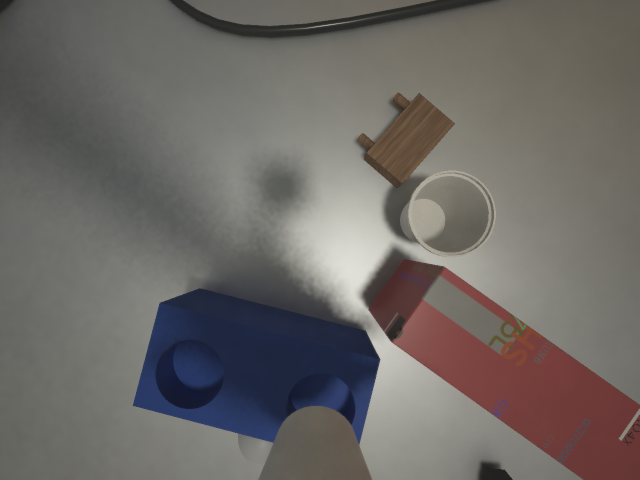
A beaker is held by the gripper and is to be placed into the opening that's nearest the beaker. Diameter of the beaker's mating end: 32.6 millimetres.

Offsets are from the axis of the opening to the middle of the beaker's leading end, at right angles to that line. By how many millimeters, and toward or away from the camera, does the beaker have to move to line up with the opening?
5 mm away from the camera.
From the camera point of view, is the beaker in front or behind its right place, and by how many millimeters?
In front, 5 mm
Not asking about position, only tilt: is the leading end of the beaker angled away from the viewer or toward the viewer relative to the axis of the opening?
toward
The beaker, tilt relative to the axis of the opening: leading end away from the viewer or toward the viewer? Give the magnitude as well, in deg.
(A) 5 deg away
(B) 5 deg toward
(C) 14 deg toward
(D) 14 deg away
B
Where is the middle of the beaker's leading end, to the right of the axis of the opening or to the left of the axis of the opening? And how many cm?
left, 0.2 cm
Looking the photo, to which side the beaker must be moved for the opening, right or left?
Right
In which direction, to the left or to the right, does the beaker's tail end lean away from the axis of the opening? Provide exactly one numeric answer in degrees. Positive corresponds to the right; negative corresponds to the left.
1
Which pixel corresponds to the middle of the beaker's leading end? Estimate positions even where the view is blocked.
(316, 443)
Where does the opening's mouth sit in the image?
(320, 408)
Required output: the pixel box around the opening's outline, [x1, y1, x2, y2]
[286, 373, 355, 443]
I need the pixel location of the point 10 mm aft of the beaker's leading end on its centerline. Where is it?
(315, 468)
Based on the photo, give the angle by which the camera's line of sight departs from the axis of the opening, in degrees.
34 deg
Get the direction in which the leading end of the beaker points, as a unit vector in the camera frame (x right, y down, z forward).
[0.00, -0.06, 1.00]
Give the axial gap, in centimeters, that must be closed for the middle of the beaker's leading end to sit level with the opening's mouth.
2.9 cm
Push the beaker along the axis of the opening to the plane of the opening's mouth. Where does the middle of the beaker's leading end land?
(317, 397)
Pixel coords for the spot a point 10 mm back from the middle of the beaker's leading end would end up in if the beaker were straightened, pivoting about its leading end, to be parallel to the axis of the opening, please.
(315, 466)
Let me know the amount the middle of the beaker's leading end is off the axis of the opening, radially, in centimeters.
0.6 cm
